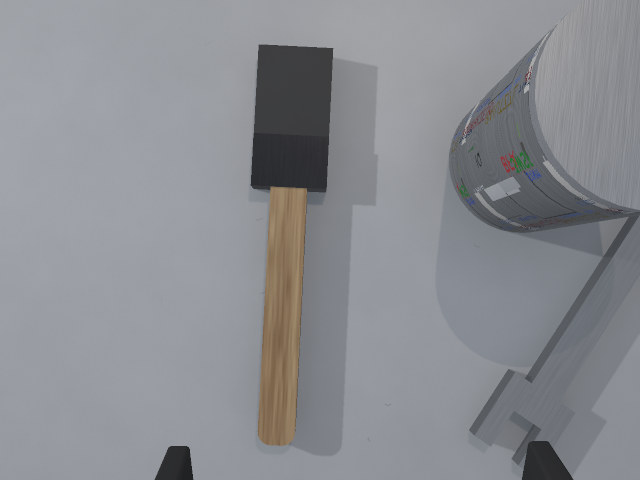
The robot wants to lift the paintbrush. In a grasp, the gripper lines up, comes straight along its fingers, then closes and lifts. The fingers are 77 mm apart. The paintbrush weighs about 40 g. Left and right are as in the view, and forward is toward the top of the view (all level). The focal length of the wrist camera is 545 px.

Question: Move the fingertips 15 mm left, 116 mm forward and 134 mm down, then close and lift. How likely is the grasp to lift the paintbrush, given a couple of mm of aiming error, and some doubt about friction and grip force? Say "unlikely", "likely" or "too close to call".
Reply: too close to call

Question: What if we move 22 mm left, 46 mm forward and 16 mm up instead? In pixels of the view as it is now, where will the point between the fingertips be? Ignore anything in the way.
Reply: [259, 282]

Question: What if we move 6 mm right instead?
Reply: [385, 477]

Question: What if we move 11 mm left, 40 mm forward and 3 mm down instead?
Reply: [312, 305]

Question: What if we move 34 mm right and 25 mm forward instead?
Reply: [502, 370]
